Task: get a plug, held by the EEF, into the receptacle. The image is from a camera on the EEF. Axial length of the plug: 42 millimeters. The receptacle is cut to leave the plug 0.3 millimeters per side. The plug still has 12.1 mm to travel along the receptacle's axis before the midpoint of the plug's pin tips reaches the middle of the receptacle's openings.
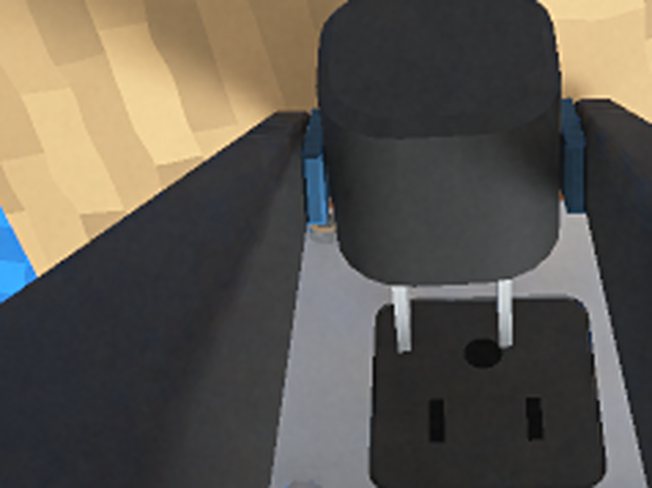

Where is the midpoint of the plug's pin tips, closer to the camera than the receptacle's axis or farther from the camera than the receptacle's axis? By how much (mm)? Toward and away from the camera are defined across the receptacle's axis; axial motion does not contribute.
farther, 4.6 mm
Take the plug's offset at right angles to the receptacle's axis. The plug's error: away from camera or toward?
Away from the camera.
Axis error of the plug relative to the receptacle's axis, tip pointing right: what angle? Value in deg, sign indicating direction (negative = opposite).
1
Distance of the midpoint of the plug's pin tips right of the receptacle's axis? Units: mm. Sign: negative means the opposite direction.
-3.7
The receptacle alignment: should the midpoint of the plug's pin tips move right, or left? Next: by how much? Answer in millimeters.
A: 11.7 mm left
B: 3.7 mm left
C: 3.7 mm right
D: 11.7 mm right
C
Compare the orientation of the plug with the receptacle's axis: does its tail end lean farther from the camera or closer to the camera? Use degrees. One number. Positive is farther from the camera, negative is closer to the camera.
-1
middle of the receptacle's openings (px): [484, 387]
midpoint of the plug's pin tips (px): [453, 300]
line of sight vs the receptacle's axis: 39°
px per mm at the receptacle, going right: 7.5
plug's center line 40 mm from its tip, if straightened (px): [444, 56]
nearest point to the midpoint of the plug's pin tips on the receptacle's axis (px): [483, 326]
